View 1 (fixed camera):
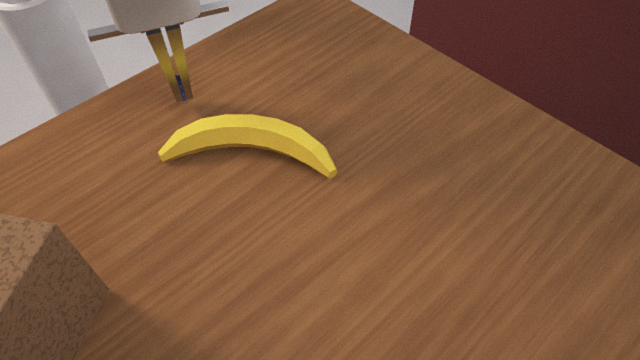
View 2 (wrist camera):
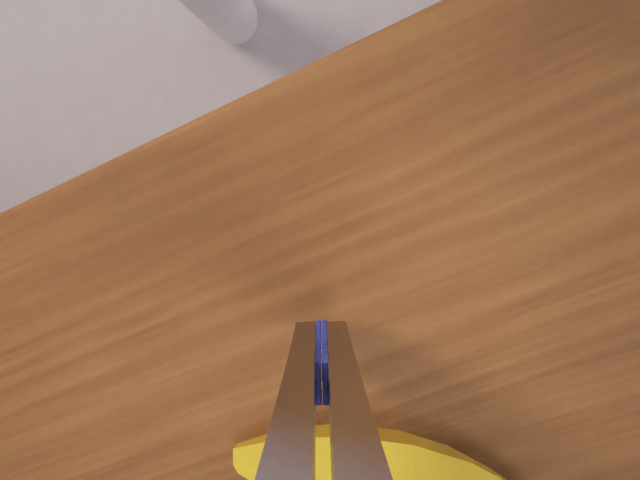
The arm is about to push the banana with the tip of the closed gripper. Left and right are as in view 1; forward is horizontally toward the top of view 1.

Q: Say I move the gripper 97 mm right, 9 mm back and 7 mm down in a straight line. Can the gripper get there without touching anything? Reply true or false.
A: true
